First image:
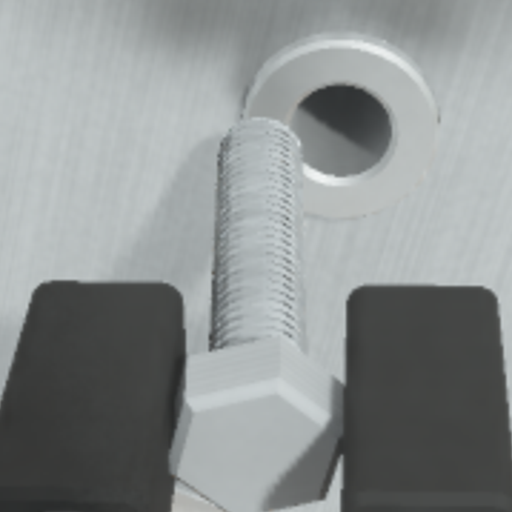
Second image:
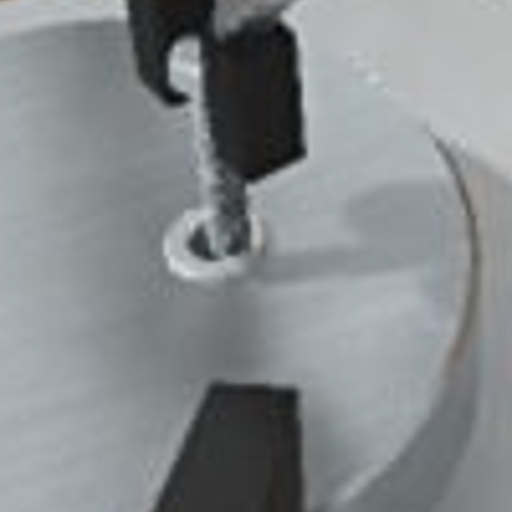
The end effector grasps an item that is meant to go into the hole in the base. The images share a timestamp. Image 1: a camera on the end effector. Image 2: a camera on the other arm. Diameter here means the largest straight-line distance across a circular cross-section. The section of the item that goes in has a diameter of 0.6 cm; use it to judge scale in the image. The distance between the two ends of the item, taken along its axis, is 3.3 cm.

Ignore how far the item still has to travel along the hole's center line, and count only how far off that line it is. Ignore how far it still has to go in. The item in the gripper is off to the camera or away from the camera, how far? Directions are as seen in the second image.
To the camera, 5 mm.
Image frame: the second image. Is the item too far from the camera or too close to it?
Too close to the camera, by 5 mm.
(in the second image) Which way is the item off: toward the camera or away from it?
Toward the camera, 5 mm.
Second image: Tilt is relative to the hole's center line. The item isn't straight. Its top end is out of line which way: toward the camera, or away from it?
away
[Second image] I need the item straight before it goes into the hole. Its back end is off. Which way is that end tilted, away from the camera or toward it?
Away from the camera.
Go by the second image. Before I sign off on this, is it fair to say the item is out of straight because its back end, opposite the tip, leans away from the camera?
Yes
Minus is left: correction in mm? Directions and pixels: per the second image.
-2 mm
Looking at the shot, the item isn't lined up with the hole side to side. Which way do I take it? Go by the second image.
Left
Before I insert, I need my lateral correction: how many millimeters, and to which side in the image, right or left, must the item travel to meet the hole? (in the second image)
2 mm, left
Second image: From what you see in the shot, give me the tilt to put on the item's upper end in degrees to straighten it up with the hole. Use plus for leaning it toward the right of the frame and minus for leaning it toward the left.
-2.8°
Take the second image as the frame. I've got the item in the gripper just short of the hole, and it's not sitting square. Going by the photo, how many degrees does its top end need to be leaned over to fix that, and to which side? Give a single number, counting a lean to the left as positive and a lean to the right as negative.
2.8°
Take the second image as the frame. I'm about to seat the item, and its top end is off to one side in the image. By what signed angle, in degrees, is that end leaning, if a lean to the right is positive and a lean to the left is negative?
2.8°
